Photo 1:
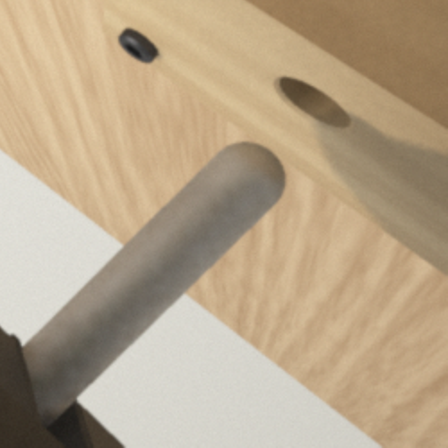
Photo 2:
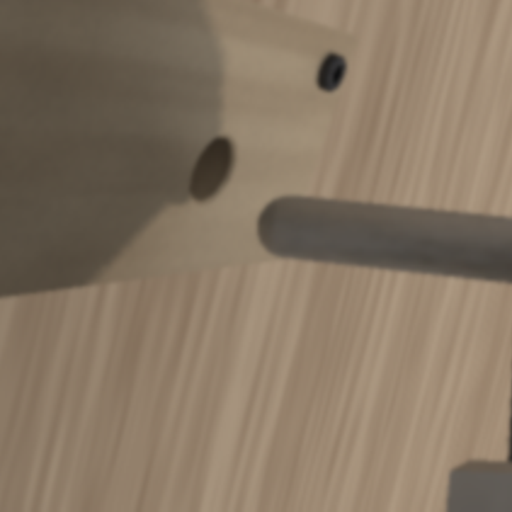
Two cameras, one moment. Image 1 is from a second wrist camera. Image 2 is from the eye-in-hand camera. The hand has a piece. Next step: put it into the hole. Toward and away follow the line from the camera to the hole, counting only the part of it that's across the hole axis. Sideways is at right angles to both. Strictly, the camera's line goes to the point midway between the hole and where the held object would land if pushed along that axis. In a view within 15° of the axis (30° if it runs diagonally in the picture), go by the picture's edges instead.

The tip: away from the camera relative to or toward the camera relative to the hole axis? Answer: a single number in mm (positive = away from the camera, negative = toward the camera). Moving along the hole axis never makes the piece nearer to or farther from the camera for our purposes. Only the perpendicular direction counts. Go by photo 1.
-3.5
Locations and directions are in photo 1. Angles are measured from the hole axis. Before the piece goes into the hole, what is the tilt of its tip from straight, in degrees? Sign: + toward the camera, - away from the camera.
+13°
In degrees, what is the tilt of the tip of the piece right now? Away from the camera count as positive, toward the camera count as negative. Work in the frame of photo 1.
-13°
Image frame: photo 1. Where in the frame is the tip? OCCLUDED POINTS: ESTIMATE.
x=272, y=152
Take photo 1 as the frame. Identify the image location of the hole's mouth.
x=312, y=104
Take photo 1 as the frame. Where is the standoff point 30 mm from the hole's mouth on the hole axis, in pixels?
x=117, y=347
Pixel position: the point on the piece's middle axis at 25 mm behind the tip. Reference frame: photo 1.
x=80, y=340
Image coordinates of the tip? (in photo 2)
x=260, y=223
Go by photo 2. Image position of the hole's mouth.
x=214, y=169
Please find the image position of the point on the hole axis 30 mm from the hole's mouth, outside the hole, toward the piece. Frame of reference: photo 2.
x=456, y=262
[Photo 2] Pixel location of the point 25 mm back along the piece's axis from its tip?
x=485, y=247
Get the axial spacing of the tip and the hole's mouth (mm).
7.4 mm
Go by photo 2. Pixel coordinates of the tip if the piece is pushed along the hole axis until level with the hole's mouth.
x=204, y=201
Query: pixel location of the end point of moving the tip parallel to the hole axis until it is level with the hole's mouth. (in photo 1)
x=319, y=92
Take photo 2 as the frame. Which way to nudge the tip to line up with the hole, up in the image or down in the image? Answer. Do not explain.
Up
